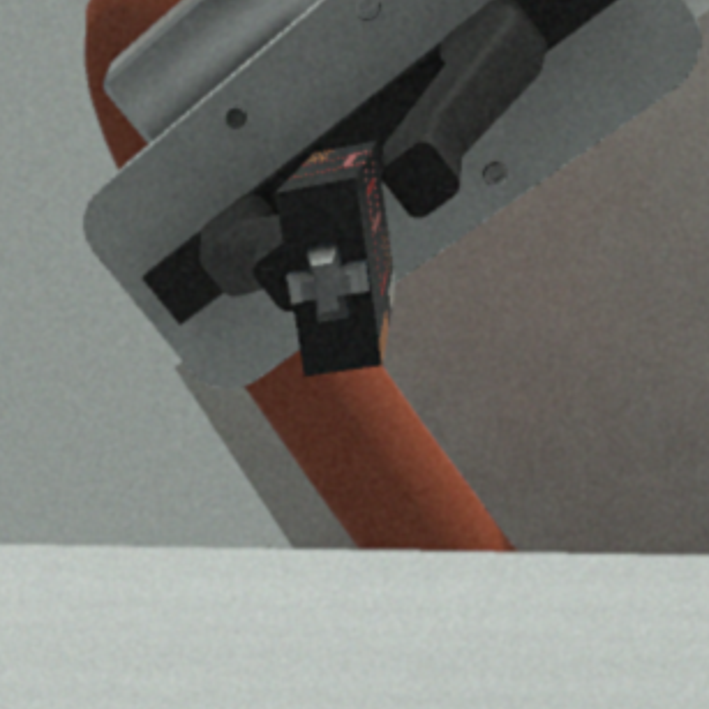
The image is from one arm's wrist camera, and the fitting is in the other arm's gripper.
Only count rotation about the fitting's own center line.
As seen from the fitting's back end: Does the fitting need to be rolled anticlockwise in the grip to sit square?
No
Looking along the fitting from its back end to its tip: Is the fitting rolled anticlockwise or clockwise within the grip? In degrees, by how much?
Anticlockwise, 28°
